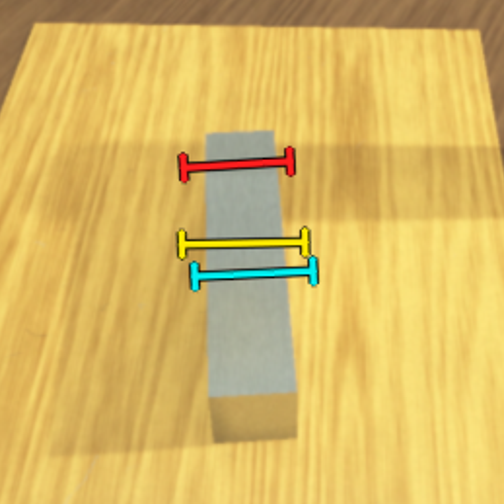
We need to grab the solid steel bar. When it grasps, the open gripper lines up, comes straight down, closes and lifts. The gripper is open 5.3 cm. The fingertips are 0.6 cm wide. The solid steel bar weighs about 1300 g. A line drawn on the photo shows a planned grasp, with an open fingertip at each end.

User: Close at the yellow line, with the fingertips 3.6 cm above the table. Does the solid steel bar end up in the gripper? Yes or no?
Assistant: No
